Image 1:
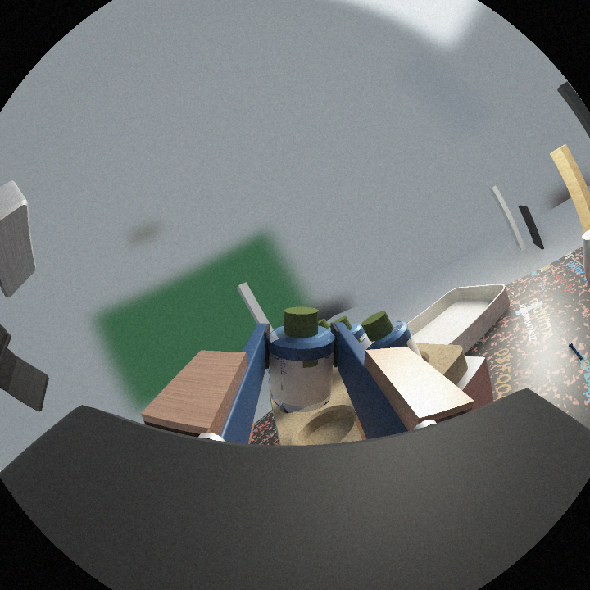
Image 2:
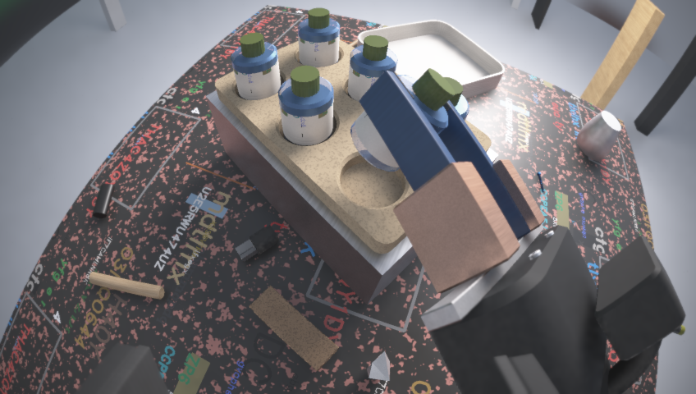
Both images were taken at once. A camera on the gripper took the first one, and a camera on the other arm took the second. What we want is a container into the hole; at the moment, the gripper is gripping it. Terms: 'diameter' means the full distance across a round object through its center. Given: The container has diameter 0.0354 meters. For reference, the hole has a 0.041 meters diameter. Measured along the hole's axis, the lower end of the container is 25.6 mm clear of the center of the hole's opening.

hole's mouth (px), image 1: [322, 427]
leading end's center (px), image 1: [301, 396]
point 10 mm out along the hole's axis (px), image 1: [314, 416]
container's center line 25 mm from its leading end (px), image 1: [301, 359]
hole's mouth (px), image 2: [373, 177]
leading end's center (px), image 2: [374, 147]
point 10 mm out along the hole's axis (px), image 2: [375, 167]
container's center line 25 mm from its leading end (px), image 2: [404, 118]
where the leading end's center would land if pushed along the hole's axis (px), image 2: [369, 174]
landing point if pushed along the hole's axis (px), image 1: [321, 425]
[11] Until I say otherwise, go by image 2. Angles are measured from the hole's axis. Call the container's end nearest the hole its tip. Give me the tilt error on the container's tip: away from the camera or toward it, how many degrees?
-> Toward the camera, 13.2°
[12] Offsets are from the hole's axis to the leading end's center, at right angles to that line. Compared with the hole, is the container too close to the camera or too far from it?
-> Too far
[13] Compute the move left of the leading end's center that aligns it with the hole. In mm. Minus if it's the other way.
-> -2.5
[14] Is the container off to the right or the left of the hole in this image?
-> The left
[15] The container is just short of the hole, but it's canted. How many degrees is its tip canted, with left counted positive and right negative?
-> +29.1°
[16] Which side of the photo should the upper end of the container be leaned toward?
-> The left.
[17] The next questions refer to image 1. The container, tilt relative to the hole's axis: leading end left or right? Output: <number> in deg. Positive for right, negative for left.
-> -26.2
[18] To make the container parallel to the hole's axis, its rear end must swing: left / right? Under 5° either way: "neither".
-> left
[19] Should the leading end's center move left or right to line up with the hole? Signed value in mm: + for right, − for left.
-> 0.0
